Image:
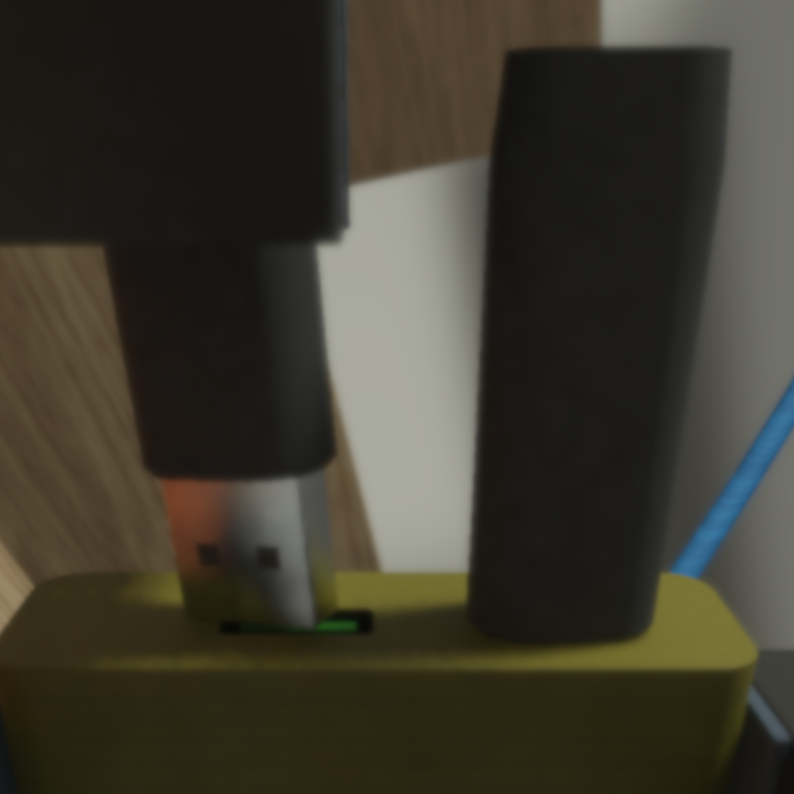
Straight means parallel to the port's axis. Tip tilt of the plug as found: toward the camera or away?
As found, the tip is tilted 3° toward the camera.
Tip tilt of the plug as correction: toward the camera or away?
As correction, the tip should be tilted 3° away from the camera.
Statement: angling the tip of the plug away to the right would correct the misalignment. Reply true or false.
false
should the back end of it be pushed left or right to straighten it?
right
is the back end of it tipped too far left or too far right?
left
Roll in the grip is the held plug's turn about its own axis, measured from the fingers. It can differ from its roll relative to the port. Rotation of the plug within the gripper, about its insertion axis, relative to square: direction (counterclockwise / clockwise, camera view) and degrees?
clockwise, 22°
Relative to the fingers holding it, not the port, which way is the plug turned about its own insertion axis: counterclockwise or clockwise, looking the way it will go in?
Clockwise
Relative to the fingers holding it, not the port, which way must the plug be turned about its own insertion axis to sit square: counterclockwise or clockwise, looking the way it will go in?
Counterclockwise
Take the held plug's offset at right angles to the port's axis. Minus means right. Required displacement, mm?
-2.9 mm
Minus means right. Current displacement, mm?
2.9 mm
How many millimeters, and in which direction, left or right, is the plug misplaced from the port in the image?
2.9 mm, left
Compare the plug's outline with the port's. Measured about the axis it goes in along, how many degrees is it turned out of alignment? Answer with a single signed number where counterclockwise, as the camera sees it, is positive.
-22 degrees
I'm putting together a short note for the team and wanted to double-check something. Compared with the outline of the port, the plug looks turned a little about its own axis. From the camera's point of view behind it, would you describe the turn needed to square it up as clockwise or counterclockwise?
Counterclockwise
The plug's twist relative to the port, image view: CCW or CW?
CW
